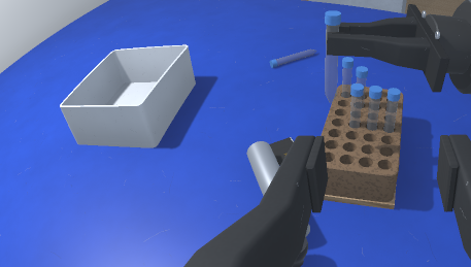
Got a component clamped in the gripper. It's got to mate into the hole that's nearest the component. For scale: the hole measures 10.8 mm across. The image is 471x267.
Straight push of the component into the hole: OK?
Yes. It's lined up and straight, so guide it straight in.
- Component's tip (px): (330, 102)
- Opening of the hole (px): (331, 144)
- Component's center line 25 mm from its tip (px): (331, 72)
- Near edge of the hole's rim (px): (331, 149)
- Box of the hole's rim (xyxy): [324, 140, 338, 149]
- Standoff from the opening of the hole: 39.5 mm
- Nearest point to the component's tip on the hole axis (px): (332, 103)
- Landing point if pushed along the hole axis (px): (330, 144)
